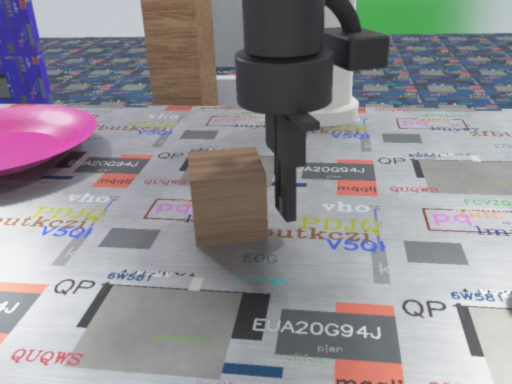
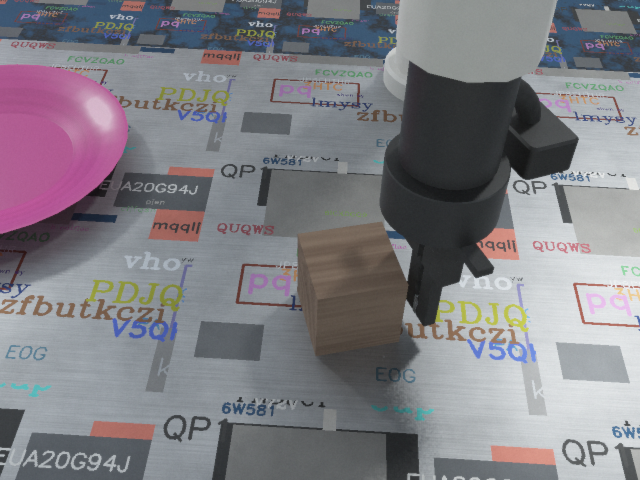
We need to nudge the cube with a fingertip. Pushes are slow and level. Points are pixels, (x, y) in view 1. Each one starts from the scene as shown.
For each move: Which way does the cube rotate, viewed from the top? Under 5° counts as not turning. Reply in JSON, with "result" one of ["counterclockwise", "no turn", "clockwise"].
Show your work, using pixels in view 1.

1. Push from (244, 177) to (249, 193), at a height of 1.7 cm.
Center of mass: (227, 194)
Looking along the push, its line passes 2.1 cm left of the center of mass.
Pushing on the left turns it clockwise.
Answer: {"result": "clockwise"}

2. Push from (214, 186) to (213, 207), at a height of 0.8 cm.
Center of mass: (227, 194)
Looking along the push, its line passes 1.3 cm right of the center of mass.
Pushing on the right turns it counterclockwise.
Answer: {"result": "counterclockwise"}

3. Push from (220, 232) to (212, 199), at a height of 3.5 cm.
Center of mass: (227, 194)
Looking along the push, its line passes 1.4 cm left of the center of mass.
Pushing on the left turns it clockwise.
Answer: {"result": "clockwise"}
